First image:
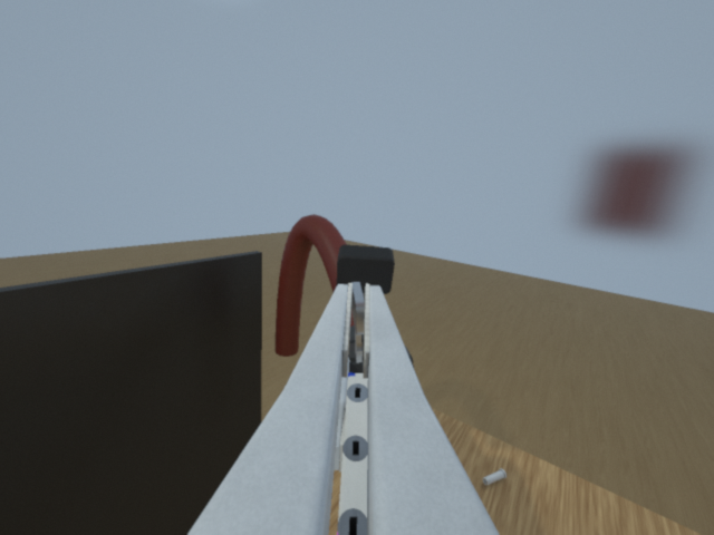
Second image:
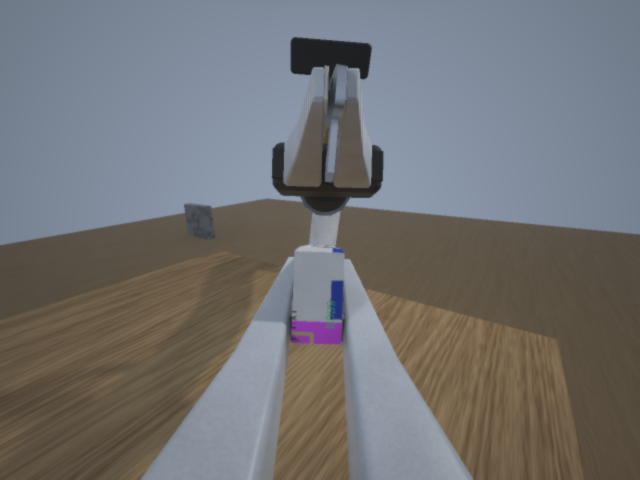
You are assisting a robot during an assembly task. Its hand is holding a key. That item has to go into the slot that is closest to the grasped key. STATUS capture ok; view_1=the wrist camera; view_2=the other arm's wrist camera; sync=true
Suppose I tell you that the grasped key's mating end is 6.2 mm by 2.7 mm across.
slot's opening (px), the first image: (357, 392)
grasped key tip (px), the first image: (359, 361)
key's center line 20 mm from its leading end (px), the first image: (358, 331)
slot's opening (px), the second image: (326, 247)
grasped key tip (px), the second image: (328, 181)
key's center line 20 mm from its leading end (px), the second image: (332, 132)
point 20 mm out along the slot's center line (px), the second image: (328, 197)
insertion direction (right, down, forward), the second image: [-0.04, 1.00, -0.01]
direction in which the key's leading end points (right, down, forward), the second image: [-0.08, 1.00, -0.01]
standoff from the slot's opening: 26.6 mm
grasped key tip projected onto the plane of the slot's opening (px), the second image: (326, 247)
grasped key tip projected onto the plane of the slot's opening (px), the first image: (357, 394)
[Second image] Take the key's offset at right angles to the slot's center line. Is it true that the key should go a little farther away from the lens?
No
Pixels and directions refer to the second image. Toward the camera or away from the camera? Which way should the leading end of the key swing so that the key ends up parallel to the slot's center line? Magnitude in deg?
0 degrees
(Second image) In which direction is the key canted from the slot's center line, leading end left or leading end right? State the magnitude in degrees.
3 degrees left
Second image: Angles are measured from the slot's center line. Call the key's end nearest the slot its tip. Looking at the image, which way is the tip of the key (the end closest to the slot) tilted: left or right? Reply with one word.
left
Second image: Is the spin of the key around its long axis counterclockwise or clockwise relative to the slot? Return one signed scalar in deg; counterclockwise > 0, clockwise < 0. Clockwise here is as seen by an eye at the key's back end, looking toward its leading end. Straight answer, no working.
10
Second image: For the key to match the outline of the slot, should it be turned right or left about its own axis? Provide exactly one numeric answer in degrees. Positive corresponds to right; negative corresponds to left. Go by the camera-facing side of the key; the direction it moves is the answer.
-10
